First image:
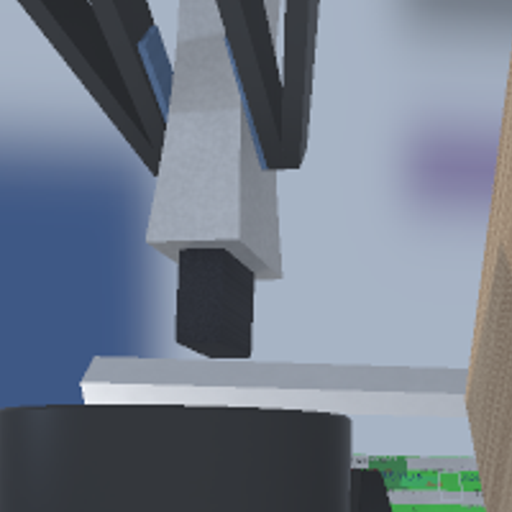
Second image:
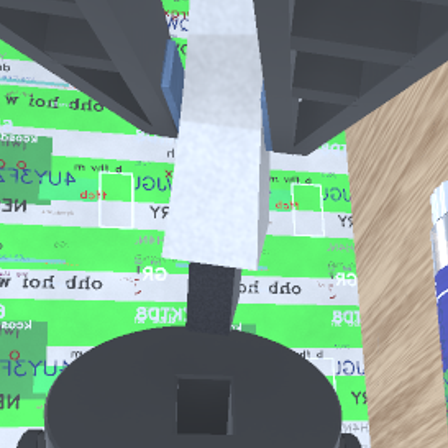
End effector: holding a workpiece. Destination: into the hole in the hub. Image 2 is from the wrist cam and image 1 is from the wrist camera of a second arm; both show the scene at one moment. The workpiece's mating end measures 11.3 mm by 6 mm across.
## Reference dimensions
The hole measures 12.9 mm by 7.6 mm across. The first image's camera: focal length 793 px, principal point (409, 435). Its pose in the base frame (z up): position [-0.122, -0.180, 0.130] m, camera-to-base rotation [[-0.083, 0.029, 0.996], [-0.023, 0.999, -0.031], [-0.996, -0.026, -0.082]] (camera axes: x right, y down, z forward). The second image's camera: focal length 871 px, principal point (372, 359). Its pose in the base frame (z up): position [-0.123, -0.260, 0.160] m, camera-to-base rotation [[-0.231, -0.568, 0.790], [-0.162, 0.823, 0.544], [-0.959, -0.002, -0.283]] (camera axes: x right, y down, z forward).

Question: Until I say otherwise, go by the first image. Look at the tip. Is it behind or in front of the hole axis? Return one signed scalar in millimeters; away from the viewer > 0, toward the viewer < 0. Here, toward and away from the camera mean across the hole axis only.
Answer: 8.4
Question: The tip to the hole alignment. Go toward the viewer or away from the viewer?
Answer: toward
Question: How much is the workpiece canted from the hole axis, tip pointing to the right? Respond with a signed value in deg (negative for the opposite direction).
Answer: -2
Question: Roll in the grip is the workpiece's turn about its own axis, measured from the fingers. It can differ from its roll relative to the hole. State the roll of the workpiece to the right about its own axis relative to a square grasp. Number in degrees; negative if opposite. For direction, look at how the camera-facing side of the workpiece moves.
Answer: 0
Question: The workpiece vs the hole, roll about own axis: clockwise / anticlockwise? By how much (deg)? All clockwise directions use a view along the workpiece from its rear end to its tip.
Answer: clockwise, 9°
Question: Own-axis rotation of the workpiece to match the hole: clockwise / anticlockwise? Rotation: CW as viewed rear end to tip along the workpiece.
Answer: anticlockwise
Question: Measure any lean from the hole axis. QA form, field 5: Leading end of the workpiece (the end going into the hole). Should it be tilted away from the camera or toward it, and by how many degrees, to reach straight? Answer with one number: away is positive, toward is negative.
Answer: 3°
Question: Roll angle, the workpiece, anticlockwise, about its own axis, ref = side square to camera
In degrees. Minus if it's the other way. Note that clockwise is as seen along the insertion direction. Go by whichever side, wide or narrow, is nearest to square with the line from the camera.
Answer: -23
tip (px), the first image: (214, 351)
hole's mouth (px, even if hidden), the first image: (188, 415)
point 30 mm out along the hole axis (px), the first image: (191, 170)
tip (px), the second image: (213, 315)
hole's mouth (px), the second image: (204, 403)
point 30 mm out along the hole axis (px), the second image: (213, 208)
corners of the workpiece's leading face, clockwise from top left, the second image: (199, 296), (237, 301), (228, 336), (186, 330)
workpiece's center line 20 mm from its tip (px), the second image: (223, 183)
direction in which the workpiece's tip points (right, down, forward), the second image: [-0.16, 0.85, 0.50]
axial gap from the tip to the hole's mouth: 9.1 mm
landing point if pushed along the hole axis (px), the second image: (210, 367)
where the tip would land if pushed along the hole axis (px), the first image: (213, 419)
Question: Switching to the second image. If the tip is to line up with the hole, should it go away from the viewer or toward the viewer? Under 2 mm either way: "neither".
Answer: toward
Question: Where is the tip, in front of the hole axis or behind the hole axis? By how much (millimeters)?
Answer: behind, 9.0 mm
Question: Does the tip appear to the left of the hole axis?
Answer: no
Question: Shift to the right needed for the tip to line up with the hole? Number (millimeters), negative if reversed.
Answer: -0.6
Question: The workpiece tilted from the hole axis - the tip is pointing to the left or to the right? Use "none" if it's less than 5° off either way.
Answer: none
